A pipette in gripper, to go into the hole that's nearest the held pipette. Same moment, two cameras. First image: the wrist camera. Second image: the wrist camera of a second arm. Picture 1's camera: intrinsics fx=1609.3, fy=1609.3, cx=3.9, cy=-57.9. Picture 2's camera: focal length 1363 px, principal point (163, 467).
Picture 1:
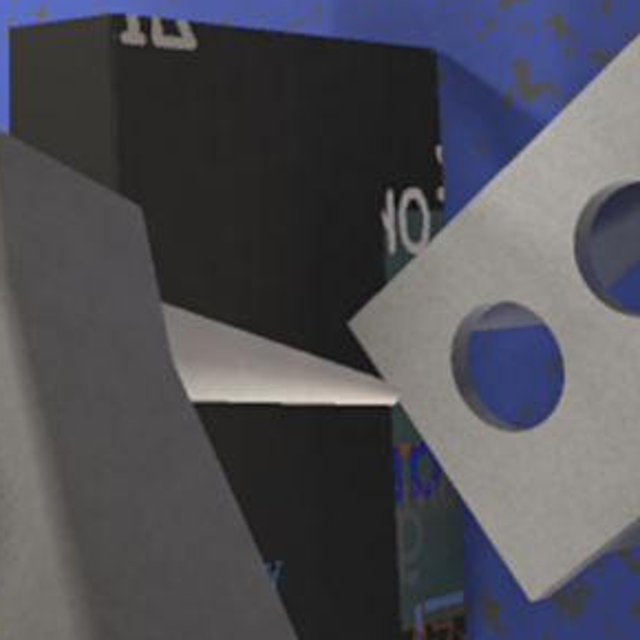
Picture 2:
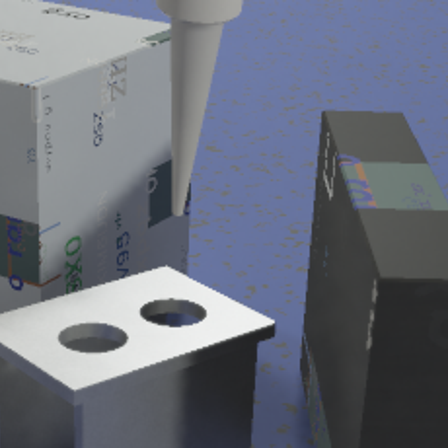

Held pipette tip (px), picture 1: (391, 394)
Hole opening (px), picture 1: (506, 365)
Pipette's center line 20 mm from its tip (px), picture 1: (275, 372)
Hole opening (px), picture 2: (173, 312)
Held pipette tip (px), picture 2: (177, 213)
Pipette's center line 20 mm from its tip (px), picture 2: (185, 134)
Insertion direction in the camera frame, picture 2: [-0.03, 0.86, 0.52]
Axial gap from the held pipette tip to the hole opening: 24.2 mm
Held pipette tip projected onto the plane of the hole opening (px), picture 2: (174, 309)
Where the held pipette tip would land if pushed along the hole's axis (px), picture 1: (504, 379)
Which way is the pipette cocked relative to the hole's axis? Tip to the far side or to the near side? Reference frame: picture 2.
Far side
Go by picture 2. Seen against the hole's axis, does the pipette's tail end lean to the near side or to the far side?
Near side
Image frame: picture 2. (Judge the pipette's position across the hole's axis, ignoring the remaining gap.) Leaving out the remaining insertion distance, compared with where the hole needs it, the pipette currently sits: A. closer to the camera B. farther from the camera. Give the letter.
B
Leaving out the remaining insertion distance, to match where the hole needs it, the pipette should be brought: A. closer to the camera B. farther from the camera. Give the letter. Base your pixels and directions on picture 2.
A
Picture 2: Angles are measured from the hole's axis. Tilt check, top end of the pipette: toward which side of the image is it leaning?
Right
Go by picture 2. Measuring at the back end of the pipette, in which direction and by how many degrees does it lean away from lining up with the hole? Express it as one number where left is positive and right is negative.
-3.3°
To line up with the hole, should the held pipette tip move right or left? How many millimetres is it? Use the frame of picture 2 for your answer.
0.3 mm left
